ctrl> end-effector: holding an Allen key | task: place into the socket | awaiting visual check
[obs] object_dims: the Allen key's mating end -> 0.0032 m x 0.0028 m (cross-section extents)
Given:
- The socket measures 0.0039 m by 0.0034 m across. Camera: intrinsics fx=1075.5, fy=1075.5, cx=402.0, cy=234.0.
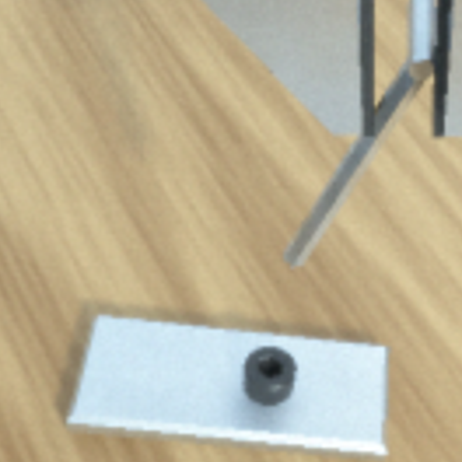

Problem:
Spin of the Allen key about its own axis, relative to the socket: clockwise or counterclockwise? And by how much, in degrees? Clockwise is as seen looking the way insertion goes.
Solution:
Hard to tell from this view: somewhere between 41 degrees clockwise and 6 degrees counterclockwise. I'd look again from closer, or from another side.
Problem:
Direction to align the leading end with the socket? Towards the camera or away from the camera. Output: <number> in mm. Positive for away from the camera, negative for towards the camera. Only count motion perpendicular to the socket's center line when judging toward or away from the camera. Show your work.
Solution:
Leading end at (292, 258), socket at (270, 366)
Gap along the axis ≈ 26.1 mm
Pushed straight in, it lands at (277, 367)
Its miss has a component of 0.1 px towards the camera
Scale that way ≈ 5.47 px/mm
Offset = 0.1 / 5.47 = 0.0 mm
Answer: 0.0
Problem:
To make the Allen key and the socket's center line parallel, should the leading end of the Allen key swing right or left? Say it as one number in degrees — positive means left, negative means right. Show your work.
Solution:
Leading end at (292, 258)
30 mm back along its center line: (389, 111)
If it were straight, that would be at (316, 91)
The difference has a component of 74.9 px right
At about 8.7 px/mm, that's 74.9 / 8.7 = 8.6 mm
Its tail end leans asin(8.6 / 30) = 17° that way, so its leading end points left
Answer: -17
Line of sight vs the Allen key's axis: 43 degrees
